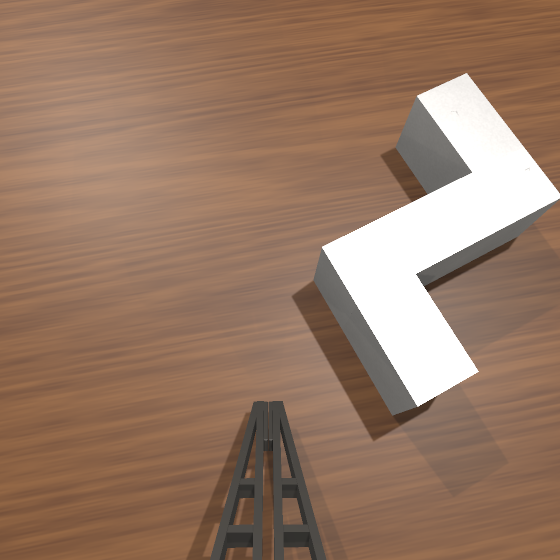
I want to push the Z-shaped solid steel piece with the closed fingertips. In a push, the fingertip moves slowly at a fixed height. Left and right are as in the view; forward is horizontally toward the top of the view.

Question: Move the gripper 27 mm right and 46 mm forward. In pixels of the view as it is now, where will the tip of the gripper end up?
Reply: [352, 260]

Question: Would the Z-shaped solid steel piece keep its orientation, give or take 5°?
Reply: No

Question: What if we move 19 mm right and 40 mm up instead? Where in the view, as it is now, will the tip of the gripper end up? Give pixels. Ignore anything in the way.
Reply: [354, 389]
